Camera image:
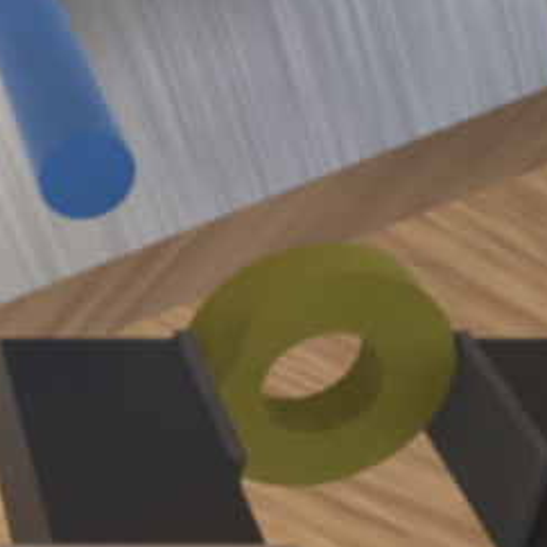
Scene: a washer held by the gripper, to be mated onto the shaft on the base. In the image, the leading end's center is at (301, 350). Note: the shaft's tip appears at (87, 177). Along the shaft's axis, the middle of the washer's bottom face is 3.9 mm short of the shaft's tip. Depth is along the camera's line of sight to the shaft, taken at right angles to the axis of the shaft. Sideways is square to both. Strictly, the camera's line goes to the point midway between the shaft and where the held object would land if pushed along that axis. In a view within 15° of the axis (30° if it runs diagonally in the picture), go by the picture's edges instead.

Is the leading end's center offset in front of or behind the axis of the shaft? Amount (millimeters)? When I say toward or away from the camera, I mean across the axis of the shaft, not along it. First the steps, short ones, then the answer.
Leading end at (301, 350), shaft at (87, 177)
Gap along the axis ≈ 3.9 mm
Pushed straight on, it lands at (287, 324)
Its miss has a component of 217.4 px away from the viewer
Scale that way ≈ 10.43 px/mm
Offset = 217.4 / 10.43 = 20.8 mm
Answer: Behind, 20.8 mm

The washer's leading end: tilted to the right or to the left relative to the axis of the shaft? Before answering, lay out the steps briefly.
Leading end at (301, 350)
10 mm back along its center line: (347, 423)
If it were straight, that would be at (342, 423)
The difference has a component of 4.5 px to the right
At about 14.08 px/mm, that's 4.5 / 14.08 = 0.3 mm
Its tail end leans asin(0.3 / 10) = 2° that way, so its leading end points to the left
Answer: Left

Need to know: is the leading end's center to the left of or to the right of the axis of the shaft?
Right

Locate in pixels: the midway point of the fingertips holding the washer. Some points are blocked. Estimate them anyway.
(307, 378)

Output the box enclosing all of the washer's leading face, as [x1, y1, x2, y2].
[175, 240, 429, 450]

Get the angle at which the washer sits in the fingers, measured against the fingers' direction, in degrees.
2°

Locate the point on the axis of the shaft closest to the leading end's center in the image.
(97, 201)
